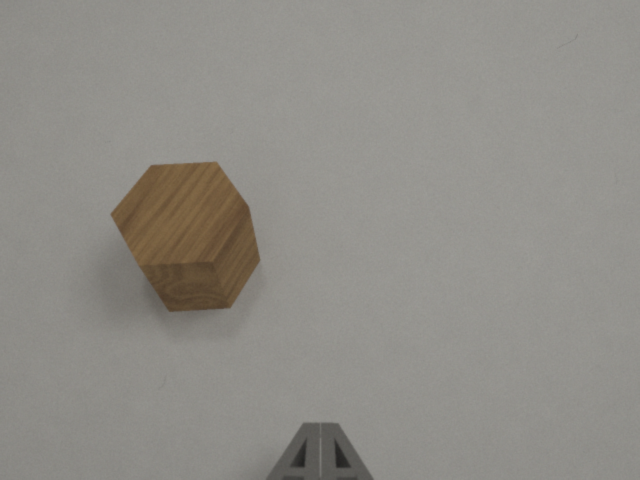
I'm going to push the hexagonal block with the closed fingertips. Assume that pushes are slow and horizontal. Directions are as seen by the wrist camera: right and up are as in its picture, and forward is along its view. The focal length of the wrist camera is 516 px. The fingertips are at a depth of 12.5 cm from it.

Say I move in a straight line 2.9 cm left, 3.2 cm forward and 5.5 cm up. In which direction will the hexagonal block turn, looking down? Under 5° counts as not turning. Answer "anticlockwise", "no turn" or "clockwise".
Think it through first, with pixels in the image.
The push goes from (320, 432) to (226, 212).
In the image, it goes mostly up.
The center of mass is at (192, 239). Projected to the push's height, it's at (189, 233).
The push's line passes right of the center of mass.
Pushing up, right of the center of mass, turns it counterclockwise.
Answer: anticlockwise

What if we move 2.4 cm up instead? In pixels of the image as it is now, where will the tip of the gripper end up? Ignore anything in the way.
(320, 333)
